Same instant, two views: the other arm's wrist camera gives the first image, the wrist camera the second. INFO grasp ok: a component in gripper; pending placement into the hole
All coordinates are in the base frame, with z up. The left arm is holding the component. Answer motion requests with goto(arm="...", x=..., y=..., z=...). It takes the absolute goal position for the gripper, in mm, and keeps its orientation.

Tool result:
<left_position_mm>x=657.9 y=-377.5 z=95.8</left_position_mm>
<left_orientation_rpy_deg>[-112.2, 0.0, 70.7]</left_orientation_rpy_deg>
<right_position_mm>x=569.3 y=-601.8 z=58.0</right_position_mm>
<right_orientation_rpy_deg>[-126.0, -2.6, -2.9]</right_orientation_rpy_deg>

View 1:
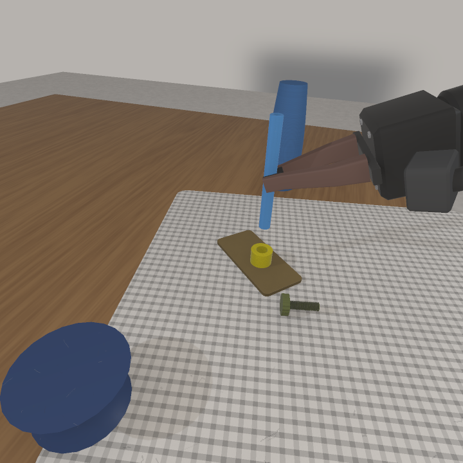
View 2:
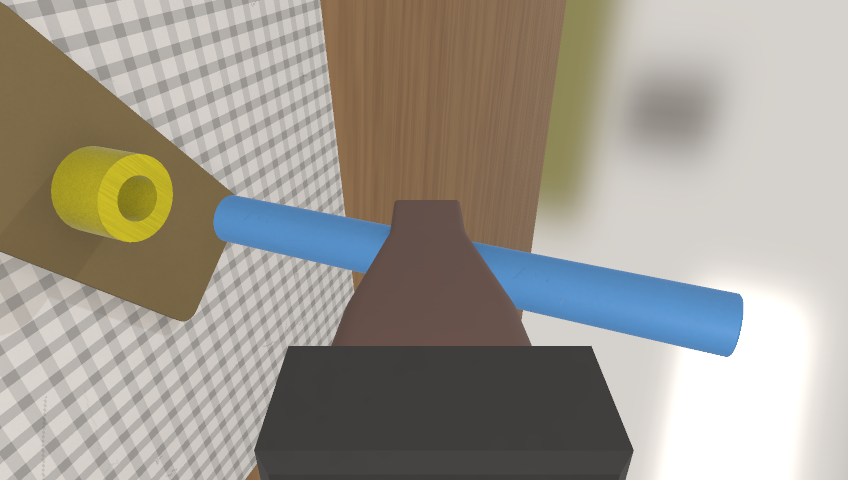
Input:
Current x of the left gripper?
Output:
657.9
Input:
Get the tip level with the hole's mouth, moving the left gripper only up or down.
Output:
goto(arm="left", x=657.9, y=-377.5, z=67.3)
